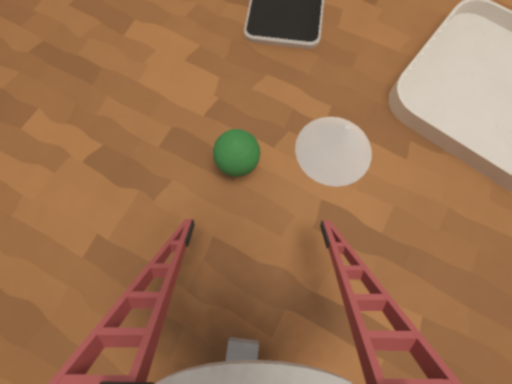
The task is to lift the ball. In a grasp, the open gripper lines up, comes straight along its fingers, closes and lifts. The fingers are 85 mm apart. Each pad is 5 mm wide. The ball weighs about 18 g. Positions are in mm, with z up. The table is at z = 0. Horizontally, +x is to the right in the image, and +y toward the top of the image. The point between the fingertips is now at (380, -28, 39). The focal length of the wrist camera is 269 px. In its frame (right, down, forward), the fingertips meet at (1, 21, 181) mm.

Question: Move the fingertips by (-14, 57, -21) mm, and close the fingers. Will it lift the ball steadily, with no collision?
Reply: Yes.

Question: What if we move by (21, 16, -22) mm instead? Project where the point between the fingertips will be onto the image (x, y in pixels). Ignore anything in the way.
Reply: (284, 206)

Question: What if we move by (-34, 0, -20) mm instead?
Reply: (212, 227)

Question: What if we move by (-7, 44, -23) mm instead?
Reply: (248, 173)

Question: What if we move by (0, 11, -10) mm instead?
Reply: (257, 210)

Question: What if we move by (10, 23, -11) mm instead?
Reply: (271, 194)

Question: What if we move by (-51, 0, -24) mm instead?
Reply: (190, 228)
